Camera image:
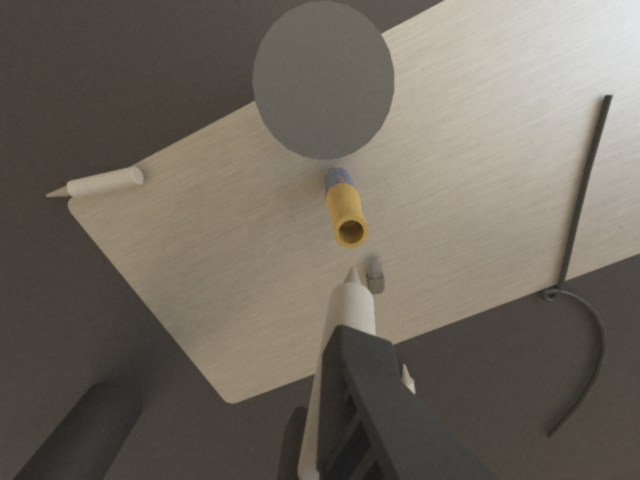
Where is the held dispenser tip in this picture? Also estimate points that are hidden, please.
[352, 268]

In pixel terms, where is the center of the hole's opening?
[351, 232]

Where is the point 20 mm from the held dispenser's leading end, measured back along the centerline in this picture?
[351, 295]

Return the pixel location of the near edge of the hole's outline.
[348, 220]

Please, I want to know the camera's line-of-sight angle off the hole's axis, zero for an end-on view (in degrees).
21

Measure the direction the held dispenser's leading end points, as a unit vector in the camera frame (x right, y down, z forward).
[0.10, -0.37, 0.92]

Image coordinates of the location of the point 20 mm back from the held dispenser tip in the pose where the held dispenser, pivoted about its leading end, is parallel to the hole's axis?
[358, 296]

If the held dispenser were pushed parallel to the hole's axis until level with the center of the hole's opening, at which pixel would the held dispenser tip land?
[347, 243]

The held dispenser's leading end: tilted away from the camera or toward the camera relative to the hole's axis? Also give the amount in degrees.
3° away

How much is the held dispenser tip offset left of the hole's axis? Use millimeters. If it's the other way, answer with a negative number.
2.9

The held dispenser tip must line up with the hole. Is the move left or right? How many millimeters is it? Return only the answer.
2.9 mm right

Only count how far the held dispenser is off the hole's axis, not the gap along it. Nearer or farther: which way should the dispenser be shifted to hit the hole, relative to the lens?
Nearer

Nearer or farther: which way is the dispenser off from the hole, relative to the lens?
Farther

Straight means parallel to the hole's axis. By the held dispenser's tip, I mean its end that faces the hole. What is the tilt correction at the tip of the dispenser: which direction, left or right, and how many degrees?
Left, 7°
